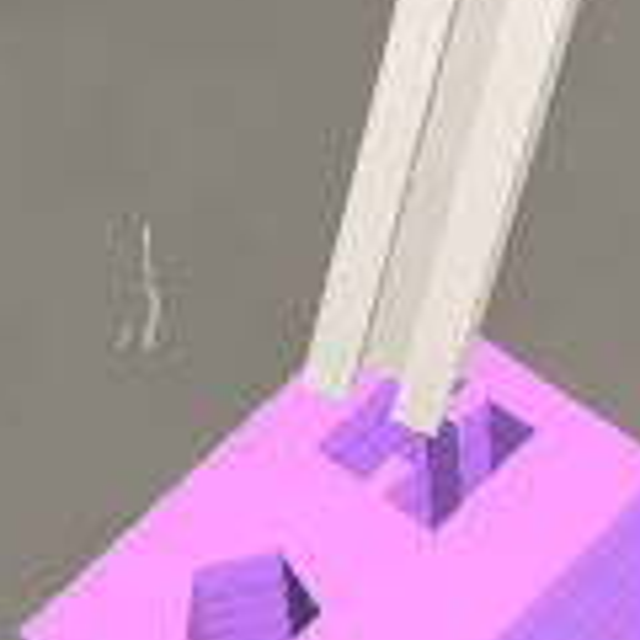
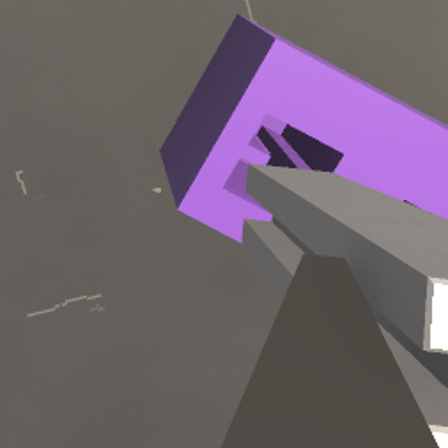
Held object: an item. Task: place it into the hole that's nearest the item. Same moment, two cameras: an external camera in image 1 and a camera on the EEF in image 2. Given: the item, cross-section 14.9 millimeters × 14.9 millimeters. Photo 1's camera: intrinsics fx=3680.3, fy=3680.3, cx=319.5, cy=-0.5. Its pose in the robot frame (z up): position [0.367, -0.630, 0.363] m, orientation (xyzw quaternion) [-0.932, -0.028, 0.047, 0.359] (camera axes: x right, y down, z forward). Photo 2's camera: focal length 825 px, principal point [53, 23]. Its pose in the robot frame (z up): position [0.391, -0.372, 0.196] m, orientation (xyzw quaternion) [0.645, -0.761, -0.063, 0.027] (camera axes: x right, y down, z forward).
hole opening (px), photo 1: [425, 439]
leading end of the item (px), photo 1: [390, 361]
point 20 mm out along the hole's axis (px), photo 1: [416, 325]
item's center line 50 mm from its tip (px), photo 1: [477, 48]
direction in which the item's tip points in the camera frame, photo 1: [-0.15, 0.67, 0.73]
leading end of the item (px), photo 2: [286, 209]
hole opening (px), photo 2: [283, 171]
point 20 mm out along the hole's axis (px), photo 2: [310, 207]
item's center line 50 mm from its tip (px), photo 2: [361, 267]
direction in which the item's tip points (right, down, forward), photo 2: [0.10, 0.08, 0.99]
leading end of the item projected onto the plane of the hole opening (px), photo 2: [273, 189]
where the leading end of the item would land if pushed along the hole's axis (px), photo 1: [395, 420]
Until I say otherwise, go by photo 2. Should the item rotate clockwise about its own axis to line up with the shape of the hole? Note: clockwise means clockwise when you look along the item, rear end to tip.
yes
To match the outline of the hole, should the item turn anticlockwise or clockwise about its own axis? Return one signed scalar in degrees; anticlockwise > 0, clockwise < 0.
-23.0
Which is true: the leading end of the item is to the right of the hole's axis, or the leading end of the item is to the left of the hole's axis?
left
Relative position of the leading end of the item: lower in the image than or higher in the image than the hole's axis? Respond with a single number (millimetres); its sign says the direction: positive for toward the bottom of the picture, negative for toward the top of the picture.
4
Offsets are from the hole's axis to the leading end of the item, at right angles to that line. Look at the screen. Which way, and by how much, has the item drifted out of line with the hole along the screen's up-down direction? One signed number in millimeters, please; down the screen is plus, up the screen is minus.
+4 mm
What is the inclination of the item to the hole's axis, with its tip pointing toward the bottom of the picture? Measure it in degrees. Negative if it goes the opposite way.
12.2
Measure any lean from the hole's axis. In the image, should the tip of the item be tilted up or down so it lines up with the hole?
up
